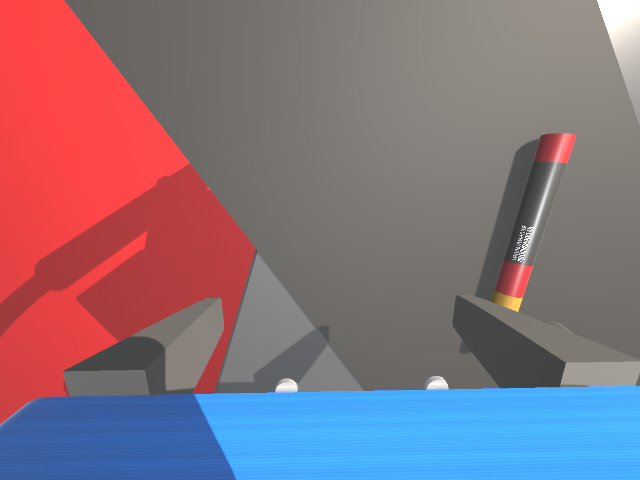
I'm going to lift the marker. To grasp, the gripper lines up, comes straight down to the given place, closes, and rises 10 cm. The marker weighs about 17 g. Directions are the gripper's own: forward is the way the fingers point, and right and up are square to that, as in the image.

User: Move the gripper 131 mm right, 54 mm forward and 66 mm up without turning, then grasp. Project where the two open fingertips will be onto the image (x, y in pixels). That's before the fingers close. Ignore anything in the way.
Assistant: (462, 164) and (632, 163)

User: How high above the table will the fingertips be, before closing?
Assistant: 7 mm

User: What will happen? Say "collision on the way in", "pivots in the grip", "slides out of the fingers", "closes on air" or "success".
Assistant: success

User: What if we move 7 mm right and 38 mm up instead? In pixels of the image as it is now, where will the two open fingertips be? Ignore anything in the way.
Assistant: (229, 229) and (480, 227)

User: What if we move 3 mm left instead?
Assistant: (215, 313) and (446, 310)

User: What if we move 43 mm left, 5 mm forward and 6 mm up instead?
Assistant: (129, 297) and (356, 294)

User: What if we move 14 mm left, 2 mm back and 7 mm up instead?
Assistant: (188, 301) and (427, 298)

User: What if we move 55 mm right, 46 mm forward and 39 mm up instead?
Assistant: (337, 211) and (512, 210)

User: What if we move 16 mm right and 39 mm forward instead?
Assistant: (273, 279) and (446, 277)

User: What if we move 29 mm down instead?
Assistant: (228, 368) and (446, 365)
